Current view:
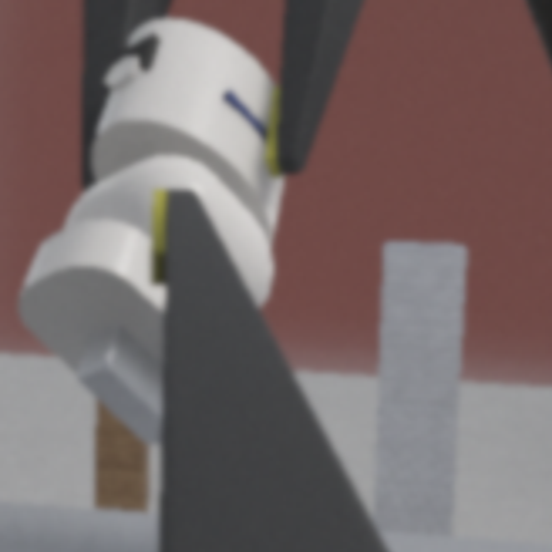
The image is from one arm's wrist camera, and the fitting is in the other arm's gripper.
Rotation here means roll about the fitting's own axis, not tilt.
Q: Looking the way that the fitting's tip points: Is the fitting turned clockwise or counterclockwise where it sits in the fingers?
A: Clockwise
